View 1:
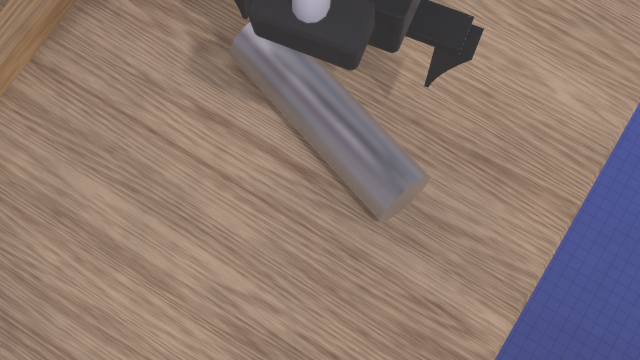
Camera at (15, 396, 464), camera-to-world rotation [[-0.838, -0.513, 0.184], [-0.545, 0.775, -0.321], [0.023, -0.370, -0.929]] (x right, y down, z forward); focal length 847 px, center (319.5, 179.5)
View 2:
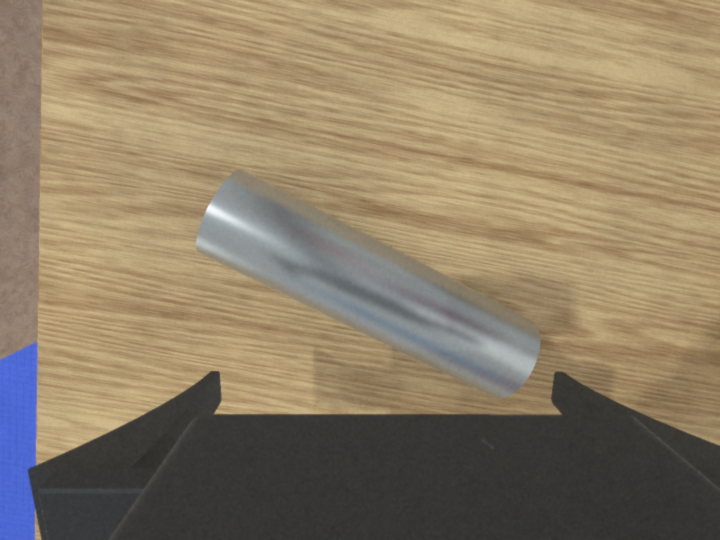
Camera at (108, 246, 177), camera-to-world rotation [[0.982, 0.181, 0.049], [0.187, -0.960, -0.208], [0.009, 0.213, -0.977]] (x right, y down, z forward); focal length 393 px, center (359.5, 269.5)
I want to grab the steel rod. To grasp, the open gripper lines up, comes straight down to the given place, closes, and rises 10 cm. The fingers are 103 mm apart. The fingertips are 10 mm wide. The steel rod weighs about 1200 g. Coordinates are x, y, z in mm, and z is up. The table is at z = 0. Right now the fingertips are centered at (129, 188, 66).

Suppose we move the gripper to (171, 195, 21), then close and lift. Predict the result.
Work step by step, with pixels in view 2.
Open fingertips: (359, 333) and (602, 334)
Their height above the table: 21 mm
Way in: a finger hits the steel rod at (360, 329).
Answer: A finger hits the steel rod on the way in.
